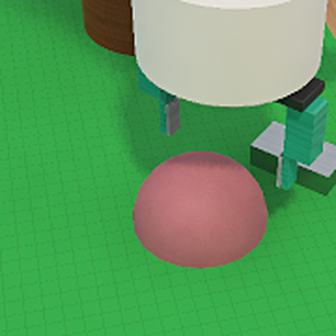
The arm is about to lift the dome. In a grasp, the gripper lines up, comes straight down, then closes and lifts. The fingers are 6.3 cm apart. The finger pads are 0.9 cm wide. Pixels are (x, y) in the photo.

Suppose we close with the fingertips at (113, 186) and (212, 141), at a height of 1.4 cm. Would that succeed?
No
